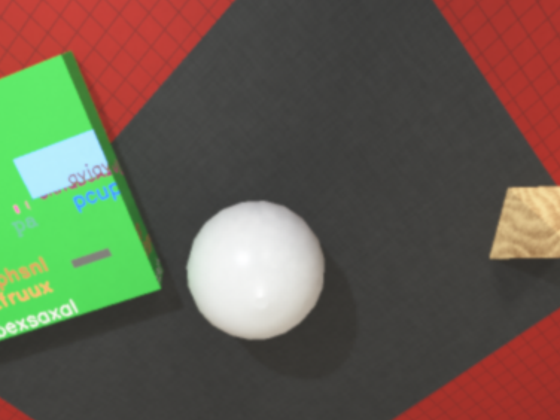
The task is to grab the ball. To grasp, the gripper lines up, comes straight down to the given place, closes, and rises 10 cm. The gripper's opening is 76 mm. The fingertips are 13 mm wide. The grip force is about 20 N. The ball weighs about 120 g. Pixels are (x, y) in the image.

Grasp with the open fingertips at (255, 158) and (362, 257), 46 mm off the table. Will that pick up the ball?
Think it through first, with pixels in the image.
Way in: clear.
Between the pads: nothing. They close 3 mm to the side of it.
Answer: No
